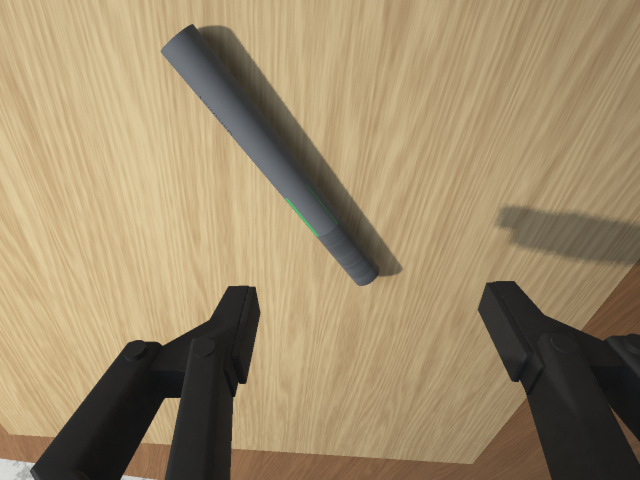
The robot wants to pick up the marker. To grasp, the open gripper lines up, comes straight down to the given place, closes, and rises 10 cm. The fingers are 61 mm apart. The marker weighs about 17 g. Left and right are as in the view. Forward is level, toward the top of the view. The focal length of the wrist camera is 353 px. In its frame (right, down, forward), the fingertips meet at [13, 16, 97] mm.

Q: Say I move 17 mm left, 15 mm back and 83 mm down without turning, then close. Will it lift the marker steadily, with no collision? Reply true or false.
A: true

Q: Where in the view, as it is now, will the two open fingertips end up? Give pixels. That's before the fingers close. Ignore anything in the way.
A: [254, 200] and [378, 197]
